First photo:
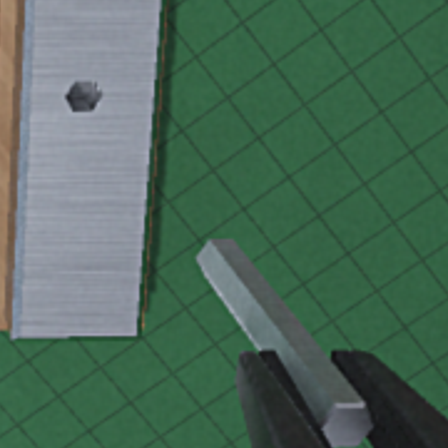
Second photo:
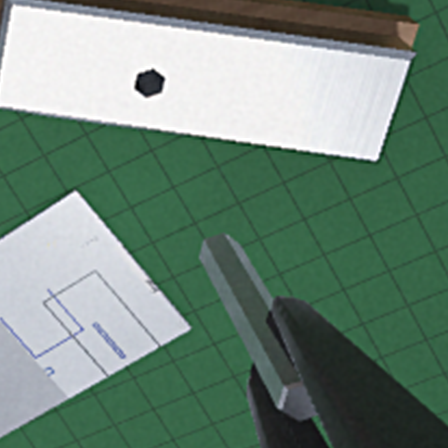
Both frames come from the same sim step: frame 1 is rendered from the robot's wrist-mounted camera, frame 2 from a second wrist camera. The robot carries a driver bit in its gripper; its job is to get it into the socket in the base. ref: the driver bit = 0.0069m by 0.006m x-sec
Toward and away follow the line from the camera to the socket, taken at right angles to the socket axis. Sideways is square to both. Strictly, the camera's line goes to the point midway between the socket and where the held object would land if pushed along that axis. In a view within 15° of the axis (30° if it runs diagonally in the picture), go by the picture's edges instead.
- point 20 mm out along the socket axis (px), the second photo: (164, 118)
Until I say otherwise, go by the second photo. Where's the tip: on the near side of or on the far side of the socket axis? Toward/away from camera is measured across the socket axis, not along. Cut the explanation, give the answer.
near side
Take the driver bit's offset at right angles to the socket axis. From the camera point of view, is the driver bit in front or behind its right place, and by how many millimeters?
In front, 2.7 mm
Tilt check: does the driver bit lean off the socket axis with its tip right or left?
left
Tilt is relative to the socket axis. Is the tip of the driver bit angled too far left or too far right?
Too far left
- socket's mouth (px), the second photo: (149, 83)
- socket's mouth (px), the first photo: (84, 96)
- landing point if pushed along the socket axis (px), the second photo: (144, 74)
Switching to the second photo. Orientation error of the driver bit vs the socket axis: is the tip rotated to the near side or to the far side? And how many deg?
1 degree to the far side
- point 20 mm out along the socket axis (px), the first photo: (107, 130)
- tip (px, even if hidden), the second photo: (218, 249)
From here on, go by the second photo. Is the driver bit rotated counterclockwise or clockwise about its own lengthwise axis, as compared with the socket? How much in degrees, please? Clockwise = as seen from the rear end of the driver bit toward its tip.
0 degrees
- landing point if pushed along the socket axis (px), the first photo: (95, 89)
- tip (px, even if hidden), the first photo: (217, 256)
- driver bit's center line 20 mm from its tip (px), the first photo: (275, 332)
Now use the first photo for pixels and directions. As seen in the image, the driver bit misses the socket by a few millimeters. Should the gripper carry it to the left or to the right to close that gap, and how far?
To the left, 2.1 mm
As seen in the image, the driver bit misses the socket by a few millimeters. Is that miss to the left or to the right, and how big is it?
To the right, 2.1 mm
